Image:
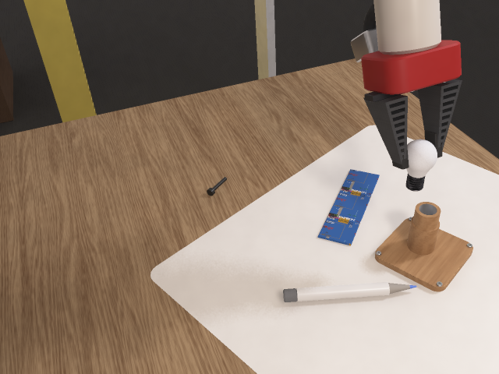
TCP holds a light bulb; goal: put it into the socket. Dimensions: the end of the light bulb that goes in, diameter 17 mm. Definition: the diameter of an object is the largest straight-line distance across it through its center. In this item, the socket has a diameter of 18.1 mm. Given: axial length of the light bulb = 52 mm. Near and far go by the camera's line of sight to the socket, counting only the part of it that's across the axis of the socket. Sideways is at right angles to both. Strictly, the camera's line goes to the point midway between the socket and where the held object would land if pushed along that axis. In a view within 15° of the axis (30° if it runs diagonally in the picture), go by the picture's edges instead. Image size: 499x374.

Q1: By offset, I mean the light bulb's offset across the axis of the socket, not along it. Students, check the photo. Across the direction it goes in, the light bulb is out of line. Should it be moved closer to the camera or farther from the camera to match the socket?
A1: Farther

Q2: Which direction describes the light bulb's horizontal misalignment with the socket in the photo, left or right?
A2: Left

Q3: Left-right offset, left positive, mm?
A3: 17 mm

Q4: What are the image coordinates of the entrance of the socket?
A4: (428, 209)

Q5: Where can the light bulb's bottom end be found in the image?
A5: (414, 186)

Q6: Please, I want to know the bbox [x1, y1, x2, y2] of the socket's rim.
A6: [419, 203, 437, 215]

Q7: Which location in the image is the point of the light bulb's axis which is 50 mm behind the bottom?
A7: (421, 144)

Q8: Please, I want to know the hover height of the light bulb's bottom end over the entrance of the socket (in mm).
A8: 38 mm

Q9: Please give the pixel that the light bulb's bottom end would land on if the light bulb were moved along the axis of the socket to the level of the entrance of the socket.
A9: (409, 215)

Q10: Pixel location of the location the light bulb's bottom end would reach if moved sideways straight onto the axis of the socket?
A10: (433, 180)

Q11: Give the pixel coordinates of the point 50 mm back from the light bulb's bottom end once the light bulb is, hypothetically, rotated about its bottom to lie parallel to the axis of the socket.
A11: (421, 144)
